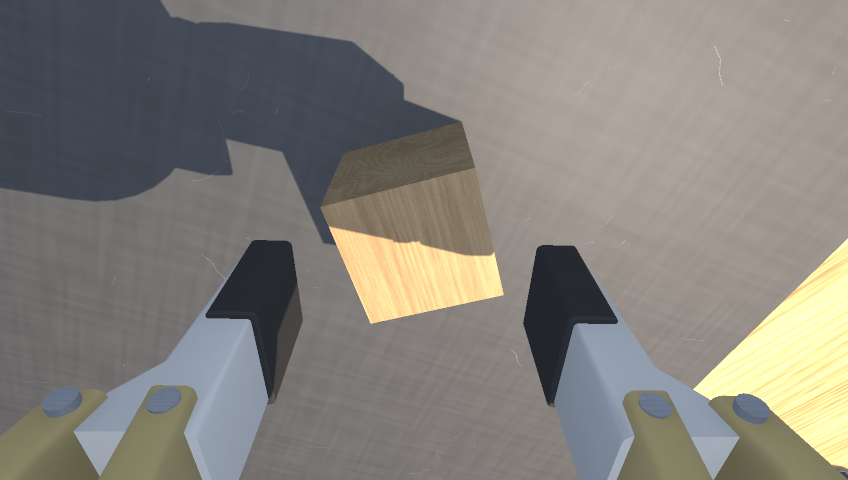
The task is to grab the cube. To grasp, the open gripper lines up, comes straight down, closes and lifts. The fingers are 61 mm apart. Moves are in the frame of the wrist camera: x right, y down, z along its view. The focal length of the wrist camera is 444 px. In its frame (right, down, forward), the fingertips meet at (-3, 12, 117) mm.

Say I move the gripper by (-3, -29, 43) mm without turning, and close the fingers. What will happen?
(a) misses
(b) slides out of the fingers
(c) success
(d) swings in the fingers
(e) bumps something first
c

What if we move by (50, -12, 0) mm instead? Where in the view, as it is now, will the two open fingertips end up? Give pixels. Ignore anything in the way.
(487, 237) and (716, 241)

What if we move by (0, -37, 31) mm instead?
(324, 162) and (507, 166)

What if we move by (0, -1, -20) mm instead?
(273, 288) and (551, 292)

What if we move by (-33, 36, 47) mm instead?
(245, 368) and (410, 370)
